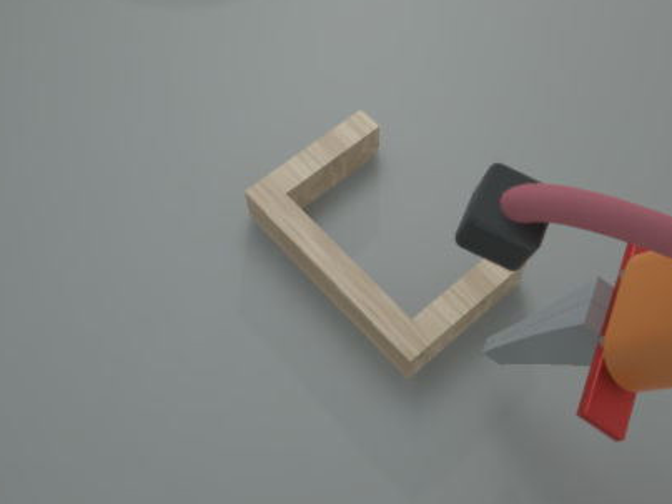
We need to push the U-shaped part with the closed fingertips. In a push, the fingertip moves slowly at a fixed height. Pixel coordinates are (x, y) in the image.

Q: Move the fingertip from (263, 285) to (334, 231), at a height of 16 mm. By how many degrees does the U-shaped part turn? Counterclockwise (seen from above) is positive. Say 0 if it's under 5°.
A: -10
